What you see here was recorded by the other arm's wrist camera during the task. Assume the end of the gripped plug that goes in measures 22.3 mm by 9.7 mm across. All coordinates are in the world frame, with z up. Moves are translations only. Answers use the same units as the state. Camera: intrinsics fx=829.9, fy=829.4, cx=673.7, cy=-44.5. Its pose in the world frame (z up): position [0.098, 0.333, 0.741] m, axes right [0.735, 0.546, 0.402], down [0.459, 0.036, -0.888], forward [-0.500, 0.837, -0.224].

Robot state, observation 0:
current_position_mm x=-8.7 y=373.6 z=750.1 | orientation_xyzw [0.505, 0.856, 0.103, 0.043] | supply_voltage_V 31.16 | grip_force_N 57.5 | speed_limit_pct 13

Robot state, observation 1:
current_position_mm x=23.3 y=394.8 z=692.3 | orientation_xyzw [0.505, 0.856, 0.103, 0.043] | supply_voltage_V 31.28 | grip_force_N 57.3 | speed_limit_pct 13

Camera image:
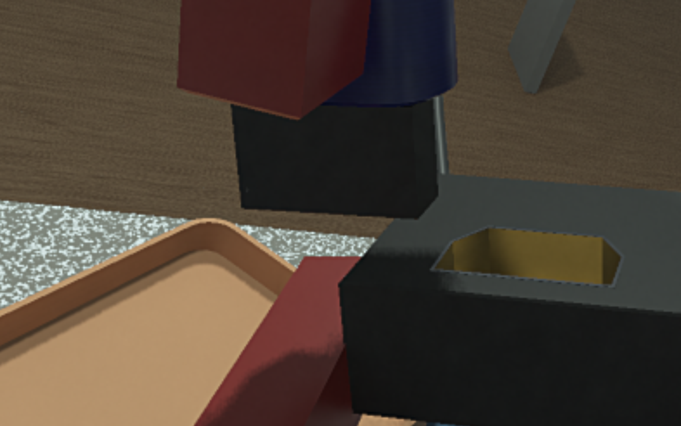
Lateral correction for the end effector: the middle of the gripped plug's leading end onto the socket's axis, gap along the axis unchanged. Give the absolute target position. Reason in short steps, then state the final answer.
Now at x=23.3 y=394.8 z=692.3
Move by x=15.2 y=13.9 z=8.7
x: 23.3 + 15.2 = 38.5
y: 394.8 + 13.9 = 408.7
z: 692.3 + 8.7 = 701.0
So: x=38.5 y=408.7 z=701.0
